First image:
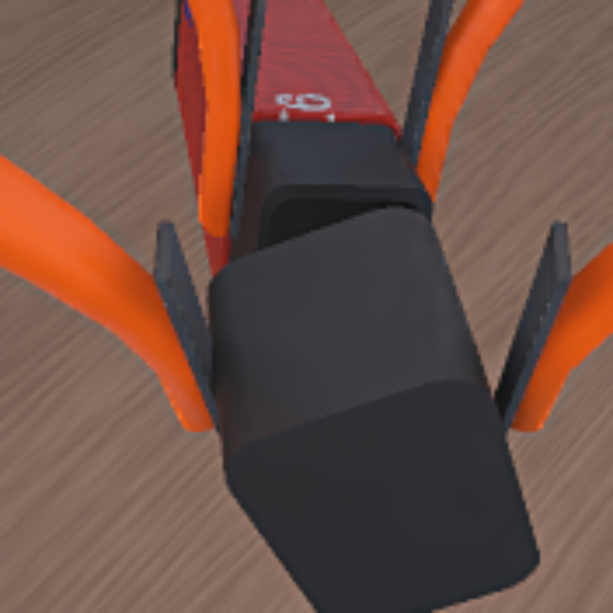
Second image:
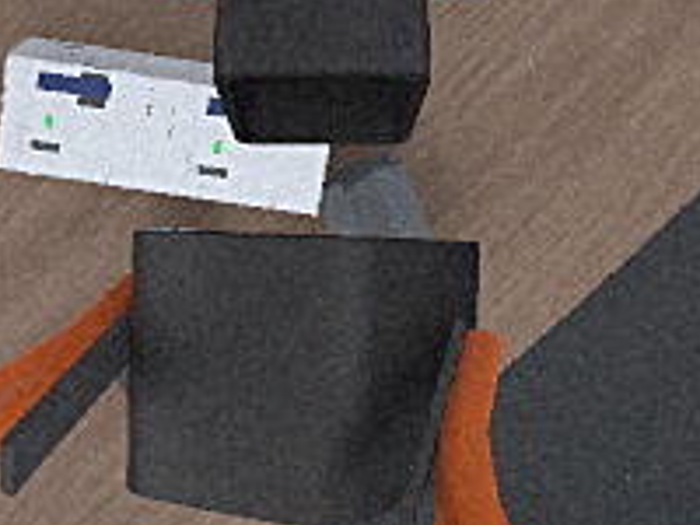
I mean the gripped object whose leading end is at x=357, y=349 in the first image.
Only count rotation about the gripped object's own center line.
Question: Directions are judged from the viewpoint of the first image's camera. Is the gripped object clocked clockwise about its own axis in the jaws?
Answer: no
